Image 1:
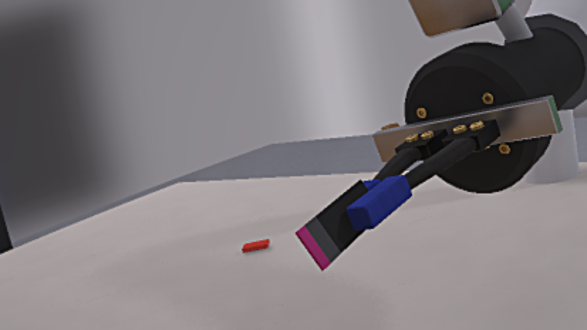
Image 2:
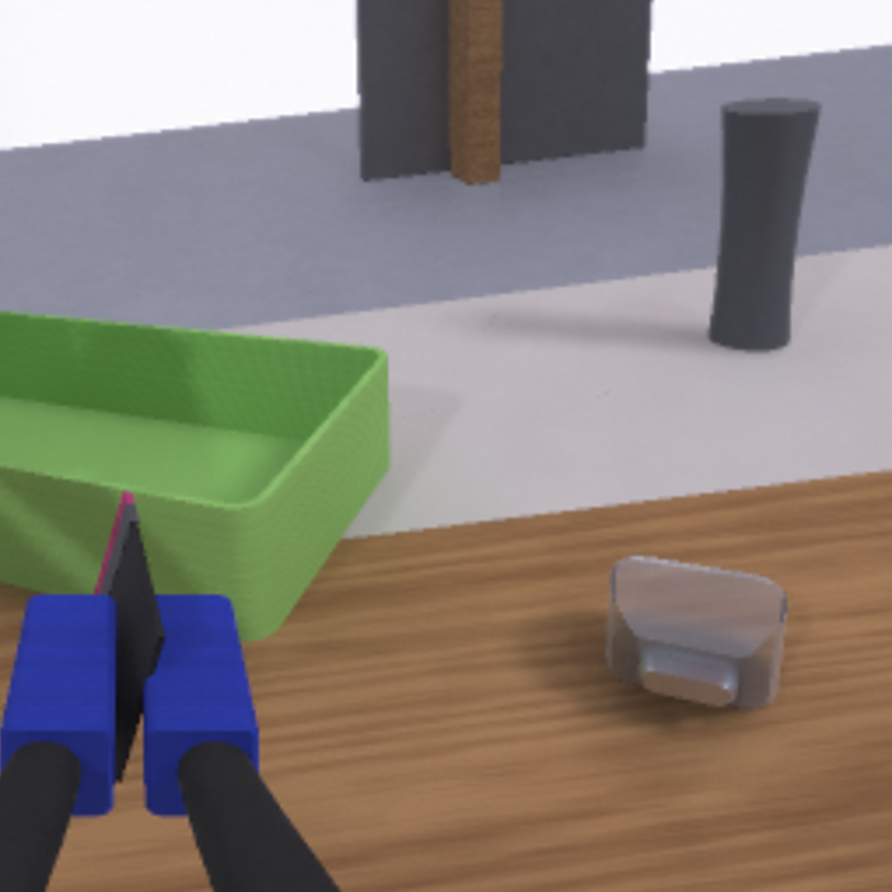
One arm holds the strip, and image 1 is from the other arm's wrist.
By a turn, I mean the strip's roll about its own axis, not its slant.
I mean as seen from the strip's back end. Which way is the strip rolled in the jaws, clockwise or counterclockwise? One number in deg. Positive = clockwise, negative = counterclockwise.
16

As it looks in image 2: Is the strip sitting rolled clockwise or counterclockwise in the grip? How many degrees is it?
clockwise, 16 degrees

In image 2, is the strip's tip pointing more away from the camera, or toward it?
away
